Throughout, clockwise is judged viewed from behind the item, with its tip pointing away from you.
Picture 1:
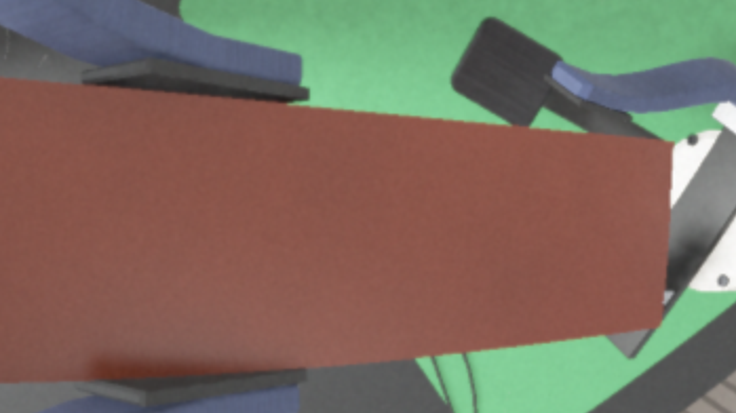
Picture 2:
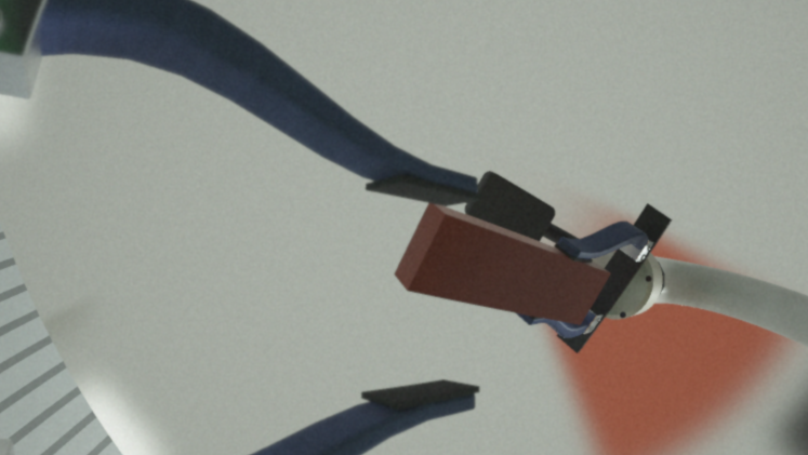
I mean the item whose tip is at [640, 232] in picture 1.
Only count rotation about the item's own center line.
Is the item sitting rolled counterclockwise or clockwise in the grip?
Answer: clockwise
